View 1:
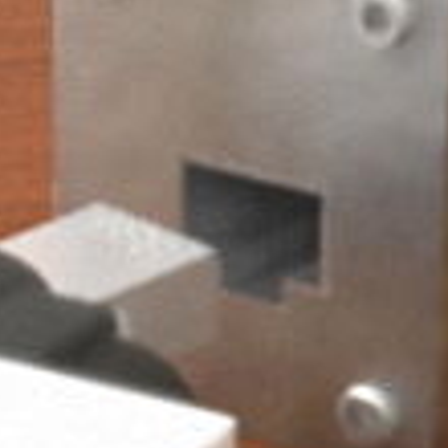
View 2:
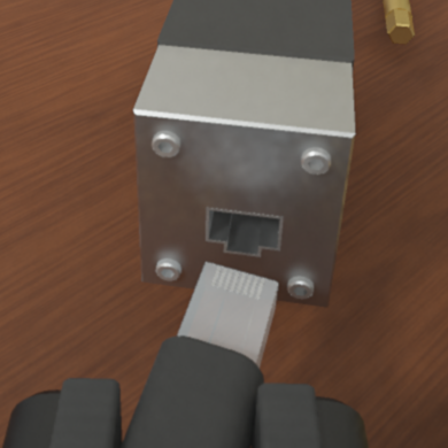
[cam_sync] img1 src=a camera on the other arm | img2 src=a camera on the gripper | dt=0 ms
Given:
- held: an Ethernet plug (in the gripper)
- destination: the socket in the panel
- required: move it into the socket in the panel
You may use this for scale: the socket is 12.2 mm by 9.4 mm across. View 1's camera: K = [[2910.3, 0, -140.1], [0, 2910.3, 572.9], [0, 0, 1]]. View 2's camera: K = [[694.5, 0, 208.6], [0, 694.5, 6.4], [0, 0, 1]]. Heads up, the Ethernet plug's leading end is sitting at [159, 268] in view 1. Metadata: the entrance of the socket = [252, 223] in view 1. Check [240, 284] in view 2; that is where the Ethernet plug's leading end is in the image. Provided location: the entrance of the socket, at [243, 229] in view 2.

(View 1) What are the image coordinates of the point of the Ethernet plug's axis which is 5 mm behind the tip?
[106, 290]

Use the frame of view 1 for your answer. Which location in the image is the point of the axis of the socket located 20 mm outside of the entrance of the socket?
[79, 314]

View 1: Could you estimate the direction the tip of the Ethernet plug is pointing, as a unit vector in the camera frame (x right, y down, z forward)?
[0.78, -0.36, 0.51]

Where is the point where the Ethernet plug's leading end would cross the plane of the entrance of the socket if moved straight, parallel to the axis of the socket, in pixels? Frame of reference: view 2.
[248, 226]

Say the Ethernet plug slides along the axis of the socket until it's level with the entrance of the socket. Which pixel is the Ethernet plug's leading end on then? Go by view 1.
[261, 215]

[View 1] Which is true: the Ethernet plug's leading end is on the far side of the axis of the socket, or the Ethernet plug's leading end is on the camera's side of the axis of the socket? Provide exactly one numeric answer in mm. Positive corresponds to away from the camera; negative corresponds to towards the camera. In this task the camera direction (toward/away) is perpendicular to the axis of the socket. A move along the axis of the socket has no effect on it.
-1.2

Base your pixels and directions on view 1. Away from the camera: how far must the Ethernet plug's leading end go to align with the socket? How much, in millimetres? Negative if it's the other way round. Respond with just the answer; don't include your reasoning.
1.2

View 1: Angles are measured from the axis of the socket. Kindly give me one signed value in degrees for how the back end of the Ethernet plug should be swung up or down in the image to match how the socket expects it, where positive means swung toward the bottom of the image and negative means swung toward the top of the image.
+4°

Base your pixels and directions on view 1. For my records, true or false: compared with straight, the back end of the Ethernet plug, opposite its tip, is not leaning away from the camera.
False

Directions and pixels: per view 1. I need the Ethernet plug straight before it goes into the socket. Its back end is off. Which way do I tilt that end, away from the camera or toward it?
Toward the camera.
